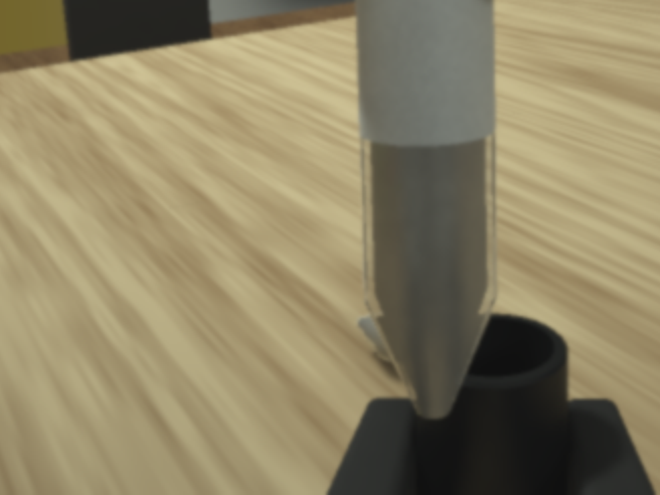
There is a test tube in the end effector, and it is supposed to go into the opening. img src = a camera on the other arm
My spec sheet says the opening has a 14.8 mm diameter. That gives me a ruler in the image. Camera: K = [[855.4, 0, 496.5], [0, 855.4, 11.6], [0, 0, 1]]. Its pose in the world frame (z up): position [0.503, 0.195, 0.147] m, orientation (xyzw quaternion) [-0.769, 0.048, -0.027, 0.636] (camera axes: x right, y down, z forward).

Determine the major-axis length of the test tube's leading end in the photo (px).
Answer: 33 px
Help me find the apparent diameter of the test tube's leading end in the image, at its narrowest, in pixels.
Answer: 18 px
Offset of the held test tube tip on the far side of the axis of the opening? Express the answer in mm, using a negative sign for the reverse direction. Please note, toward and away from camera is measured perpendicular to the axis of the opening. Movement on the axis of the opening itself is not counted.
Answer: -14
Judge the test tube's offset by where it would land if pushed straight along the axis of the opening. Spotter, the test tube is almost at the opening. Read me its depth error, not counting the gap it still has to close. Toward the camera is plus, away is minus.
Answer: +14 mm
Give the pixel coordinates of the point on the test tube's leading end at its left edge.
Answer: [417, 410]
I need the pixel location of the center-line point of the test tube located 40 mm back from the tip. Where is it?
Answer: [425, 20]
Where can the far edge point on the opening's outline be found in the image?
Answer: [490, 317]
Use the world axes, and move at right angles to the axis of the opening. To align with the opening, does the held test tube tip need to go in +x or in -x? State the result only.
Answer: +x
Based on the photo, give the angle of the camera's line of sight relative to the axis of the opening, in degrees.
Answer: 64 degrees
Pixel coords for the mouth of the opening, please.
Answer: [492, 345]
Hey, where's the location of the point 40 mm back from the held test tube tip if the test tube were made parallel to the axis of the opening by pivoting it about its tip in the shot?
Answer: [433, 20]
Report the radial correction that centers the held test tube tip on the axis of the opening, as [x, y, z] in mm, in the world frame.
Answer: [7.4, 13.5, -1.6]
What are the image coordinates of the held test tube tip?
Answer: [433, 409]
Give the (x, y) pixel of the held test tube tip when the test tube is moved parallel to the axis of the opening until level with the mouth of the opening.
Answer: [433, 411]
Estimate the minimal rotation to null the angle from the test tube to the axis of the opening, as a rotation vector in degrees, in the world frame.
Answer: [1, 1, 0]
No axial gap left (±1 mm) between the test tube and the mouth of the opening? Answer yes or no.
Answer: Yes
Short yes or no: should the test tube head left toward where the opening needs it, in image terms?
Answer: No
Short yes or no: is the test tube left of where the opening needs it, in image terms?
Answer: Yes
